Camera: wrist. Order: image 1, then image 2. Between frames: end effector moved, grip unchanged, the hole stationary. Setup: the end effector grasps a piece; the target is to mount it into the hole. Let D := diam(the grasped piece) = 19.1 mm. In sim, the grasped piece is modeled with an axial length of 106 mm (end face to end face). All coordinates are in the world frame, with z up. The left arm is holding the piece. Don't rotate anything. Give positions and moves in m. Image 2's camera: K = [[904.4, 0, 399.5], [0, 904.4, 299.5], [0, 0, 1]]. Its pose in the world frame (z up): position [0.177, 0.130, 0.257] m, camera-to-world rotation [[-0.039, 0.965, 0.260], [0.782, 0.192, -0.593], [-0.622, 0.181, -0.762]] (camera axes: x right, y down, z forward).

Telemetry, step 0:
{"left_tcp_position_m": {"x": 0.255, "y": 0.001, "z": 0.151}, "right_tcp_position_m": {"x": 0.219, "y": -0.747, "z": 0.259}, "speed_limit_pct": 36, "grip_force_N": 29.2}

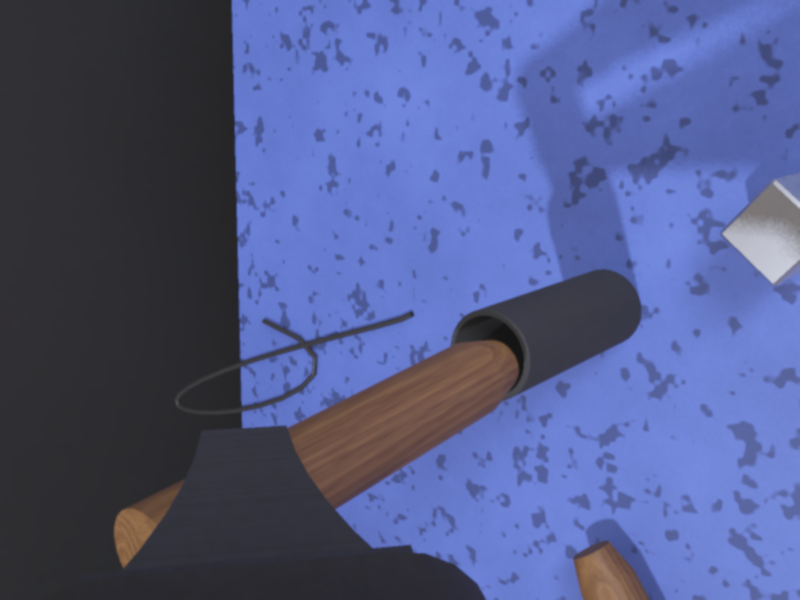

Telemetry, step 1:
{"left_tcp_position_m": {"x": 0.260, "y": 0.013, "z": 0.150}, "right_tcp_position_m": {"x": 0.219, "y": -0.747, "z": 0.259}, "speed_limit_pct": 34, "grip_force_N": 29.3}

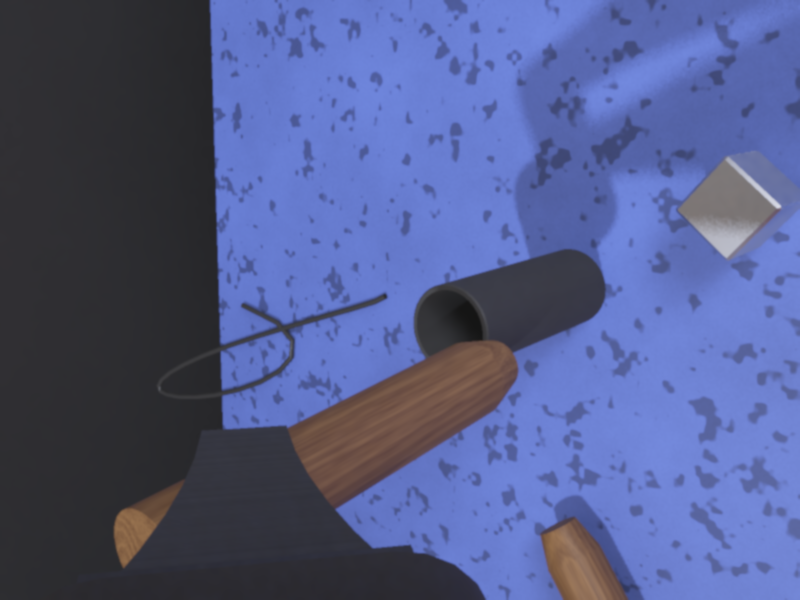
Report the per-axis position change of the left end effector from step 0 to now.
{"x": 0.005, "y": 0.012, "z": -0.001}
